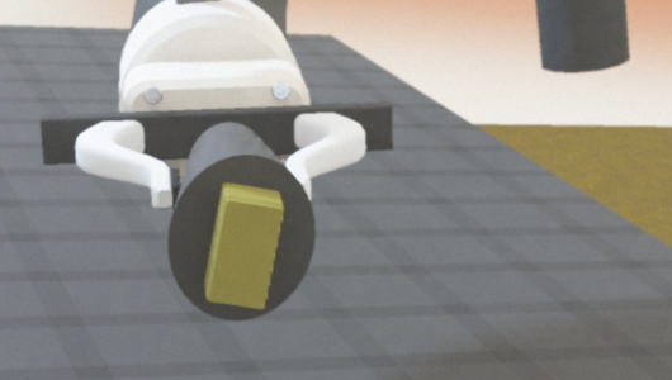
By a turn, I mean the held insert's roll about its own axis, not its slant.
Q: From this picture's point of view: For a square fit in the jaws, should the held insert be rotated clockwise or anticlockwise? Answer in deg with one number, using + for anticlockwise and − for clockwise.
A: 12
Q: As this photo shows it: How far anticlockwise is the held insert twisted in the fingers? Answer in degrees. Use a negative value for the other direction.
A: -12
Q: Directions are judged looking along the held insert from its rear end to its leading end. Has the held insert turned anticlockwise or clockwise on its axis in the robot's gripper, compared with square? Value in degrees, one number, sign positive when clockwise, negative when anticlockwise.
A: -12
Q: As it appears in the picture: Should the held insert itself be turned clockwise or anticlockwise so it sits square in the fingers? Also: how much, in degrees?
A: 12° anticlockwise
